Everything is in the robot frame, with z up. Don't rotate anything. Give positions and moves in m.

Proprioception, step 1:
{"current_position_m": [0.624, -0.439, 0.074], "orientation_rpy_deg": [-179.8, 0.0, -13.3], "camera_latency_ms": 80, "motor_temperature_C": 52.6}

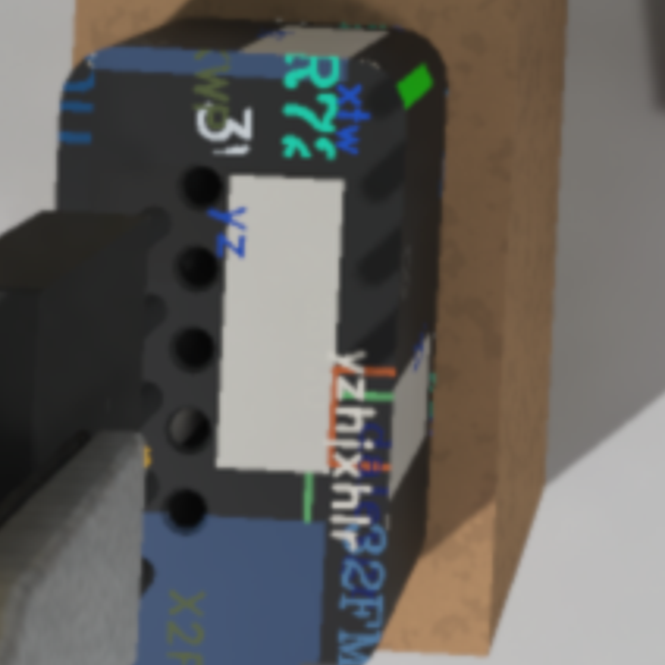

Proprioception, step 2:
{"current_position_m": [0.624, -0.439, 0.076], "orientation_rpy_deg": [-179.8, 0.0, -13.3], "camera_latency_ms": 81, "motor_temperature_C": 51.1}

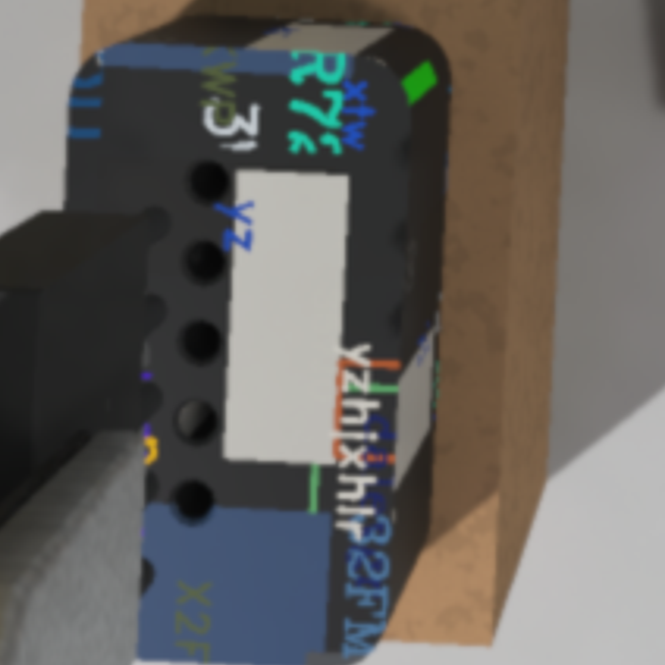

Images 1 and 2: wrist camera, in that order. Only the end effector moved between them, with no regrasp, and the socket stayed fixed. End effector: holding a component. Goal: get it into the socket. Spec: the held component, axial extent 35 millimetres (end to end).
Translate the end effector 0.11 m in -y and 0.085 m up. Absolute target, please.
[0.624, -0.549, 0.161]
